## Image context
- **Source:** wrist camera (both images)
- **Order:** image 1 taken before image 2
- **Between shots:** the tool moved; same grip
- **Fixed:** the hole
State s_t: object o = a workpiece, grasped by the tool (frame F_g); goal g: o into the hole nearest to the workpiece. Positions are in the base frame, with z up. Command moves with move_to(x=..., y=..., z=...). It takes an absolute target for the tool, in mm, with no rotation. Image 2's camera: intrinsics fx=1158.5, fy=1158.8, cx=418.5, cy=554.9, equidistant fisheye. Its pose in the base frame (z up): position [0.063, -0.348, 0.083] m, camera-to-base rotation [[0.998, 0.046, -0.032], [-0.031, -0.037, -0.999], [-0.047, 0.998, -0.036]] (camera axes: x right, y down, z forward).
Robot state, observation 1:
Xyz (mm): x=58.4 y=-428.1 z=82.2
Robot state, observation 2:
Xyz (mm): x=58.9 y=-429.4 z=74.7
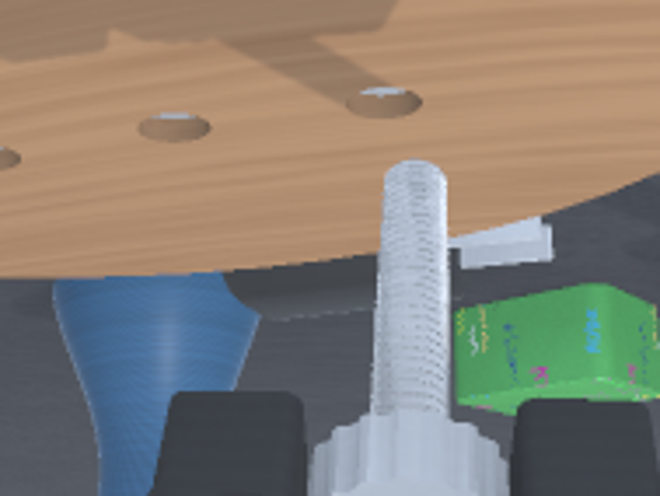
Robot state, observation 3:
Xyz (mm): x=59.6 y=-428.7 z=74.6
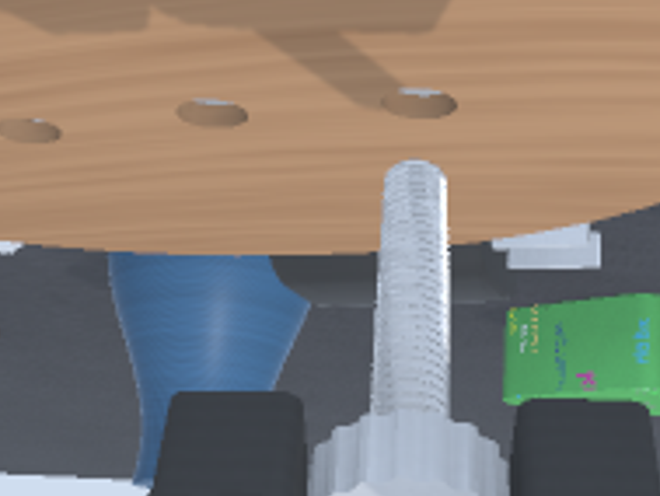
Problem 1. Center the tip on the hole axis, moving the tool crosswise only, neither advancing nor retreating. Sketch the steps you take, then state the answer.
Now at x=59.6 y=-428.7 z=74.6
Move by x=-0.1 y=-0.8 z=0.0
x: 59.6 - 0.1 = 59.5
y: -428.7 - 0.8 = -429.5
z: 74.6 + 0.0 = 74.6
Answer: move_to(x=59.5, y=-429.5, z=74.6)
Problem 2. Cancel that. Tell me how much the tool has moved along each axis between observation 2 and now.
x=0.7 y=0.7 z=-0.1
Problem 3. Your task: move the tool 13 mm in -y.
move_to(x=59.6, y=-441.7, z=74.6)
